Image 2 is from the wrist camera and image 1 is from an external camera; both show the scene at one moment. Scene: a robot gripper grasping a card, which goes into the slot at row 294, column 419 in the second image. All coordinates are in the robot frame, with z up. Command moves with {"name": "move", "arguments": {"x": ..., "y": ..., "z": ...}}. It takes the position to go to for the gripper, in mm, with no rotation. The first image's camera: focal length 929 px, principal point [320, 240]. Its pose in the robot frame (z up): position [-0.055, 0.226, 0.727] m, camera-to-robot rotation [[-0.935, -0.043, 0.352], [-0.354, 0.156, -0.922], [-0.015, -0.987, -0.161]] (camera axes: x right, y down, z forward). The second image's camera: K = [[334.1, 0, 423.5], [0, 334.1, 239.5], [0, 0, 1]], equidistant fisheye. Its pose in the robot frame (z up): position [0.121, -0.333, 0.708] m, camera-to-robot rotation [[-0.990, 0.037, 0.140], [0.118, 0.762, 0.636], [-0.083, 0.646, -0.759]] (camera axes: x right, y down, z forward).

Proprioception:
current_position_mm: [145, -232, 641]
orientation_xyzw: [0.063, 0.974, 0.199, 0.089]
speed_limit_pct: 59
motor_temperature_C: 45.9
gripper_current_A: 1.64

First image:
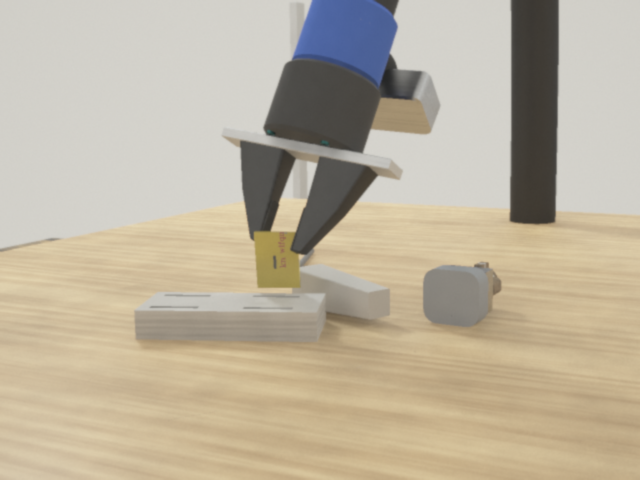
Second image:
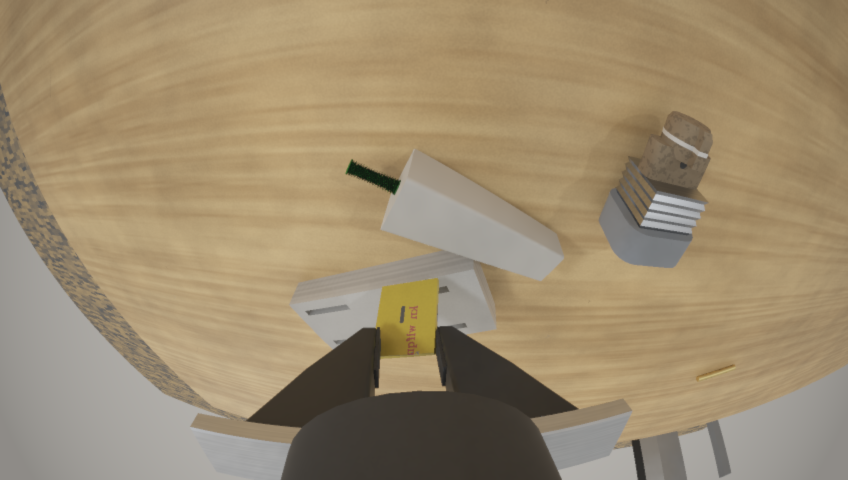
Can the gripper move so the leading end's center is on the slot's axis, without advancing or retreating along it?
{"name": "move", "arguments": {"x": 143, "y": -222, "z": 641}}
